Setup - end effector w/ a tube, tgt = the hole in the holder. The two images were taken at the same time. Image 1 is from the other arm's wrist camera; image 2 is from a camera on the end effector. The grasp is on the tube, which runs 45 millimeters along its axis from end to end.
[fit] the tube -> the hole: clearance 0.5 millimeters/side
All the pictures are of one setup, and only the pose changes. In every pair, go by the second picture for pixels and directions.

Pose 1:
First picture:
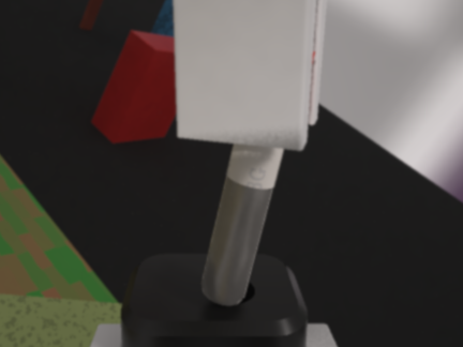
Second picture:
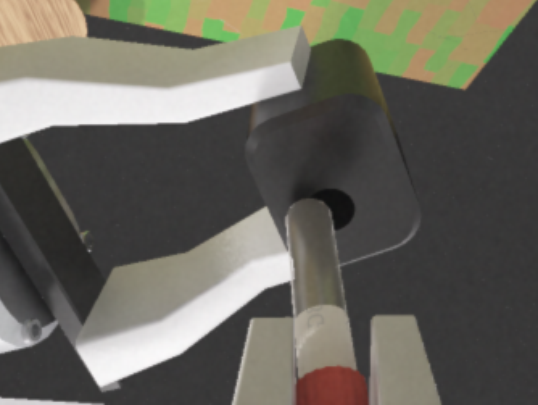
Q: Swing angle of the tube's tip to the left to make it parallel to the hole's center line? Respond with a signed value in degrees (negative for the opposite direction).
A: -3.3

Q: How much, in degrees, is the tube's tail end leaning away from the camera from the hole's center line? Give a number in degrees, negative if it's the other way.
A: 11.6

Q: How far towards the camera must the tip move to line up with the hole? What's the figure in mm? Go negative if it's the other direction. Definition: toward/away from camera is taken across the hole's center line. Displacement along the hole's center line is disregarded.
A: -0.8

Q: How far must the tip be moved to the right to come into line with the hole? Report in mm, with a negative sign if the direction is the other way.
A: 3.9

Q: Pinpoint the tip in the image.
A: (308, 213)

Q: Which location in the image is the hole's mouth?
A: (330, 210)

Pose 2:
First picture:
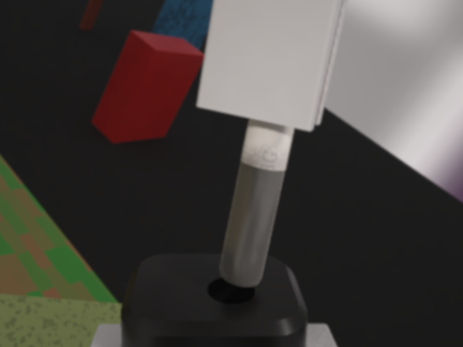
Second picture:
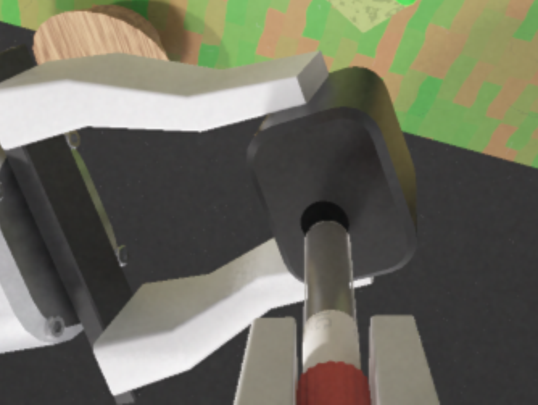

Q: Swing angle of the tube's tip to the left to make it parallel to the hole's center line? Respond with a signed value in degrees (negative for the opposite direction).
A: -9.7

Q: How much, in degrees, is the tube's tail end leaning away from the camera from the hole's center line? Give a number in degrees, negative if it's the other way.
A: 6.6

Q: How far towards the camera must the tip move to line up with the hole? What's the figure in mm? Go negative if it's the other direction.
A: 1.2

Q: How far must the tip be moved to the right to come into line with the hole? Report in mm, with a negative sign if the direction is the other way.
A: -1.0

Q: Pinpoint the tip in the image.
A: (327, 237)

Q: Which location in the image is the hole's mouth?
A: (324, 223)
